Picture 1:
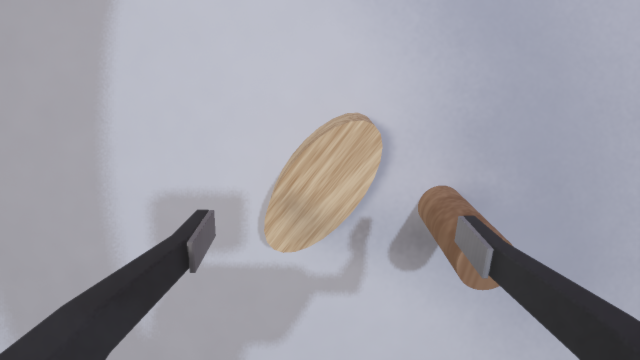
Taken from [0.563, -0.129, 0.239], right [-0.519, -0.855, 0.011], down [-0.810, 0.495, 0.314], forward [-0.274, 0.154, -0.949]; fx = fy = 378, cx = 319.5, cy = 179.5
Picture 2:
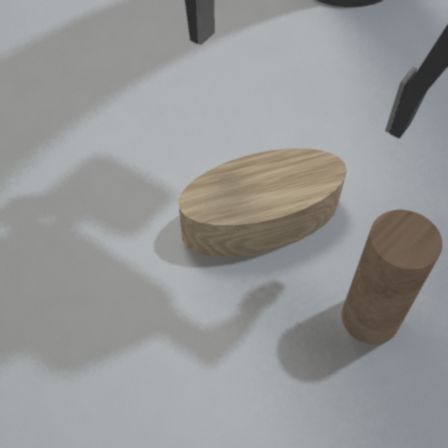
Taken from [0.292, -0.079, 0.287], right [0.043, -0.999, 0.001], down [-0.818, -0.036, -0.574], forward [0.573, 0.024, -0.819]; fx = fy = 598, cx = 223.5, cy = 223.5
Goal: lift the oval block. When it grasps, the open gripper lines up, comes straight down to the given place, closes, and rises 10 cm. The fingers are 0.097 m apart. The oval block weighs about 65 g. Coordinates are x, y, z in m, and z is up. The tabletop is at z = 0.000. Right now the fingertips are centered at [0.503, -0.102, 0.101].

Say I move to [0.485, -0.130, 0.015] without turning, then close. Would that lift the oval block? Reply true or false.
false

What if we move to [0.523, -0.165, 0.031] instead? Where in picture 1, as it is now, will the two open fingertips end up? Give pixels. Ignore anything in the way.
[321, 84] and [501, 89]

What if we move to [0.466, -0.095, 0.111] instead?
[250, 314] and [487, 319]

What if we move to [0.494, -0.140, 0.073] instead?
[309, 174] and [517, 180]

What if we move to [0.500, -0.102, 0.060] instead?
[239, 194] and [430, 199]

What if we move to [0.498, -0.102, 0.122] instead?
[209, 260] and [483, 266]

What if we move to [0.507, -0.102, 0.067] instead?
[228, 187] and [428, 192]
